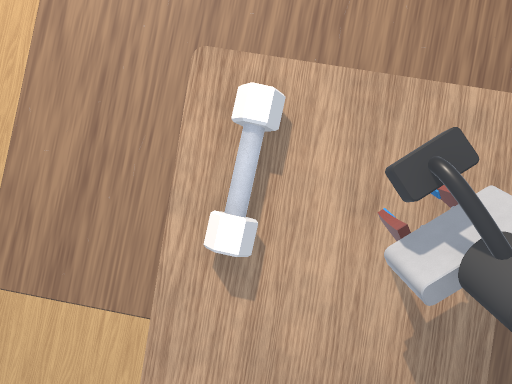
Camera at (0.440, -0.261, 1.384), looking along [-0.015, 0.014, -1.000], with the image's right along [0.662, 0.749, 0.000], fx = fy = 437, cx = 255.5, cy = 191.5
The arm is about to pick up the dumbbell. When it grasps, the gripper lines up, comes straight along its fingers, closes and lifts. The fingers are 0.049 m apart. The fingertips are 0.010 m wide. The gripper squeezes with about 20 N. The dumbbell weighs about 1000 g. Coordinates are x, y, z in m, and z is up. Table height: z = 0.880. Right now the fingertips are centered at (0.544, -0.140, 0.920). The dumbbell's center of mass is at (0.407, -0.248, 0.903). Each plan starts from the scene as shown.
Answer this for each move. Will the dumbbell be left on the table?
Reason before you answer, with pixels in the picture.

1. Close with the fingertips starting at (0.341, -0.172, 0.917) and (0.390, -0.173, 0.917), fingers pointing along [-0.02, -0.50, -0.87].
Open fingertips: (256, 76) and (285, 111)
Their height above the table: 0.037 m
Way in: clear.
The fingers overlap it by 0.010 m from their tips.
They meet a corner or a slope.
That's too steep for friction to hold.
Answer: Yes

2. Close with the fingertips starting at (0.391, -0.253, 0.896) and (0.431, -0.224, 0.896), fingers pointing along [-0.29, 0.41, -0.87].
Open fingertips: (232, 163) and (274, 173)
Their height above the table: 0.016 m
Way in: clear.
The fingers overlap it by 0.025 m from their tips.
Width at the pads: 0.023 m
Once gripped, the pads press on it head-on.
Weight: about 1000 g
Center of mass: (244, 170)
The pads can hold that.
Answer: No

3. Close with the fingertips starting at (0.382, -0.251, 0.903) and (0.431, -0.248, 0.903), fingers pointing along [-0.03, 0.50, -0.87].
Open fingertips: (228, 155) and (259, 186)
Their height above the table: 0.023 m
Way in: clear.
The fingers overlap it by 0.017 m from their tips.
They meet a corner or a slope.
That's too steep for friction to hold.
Answer: Yes
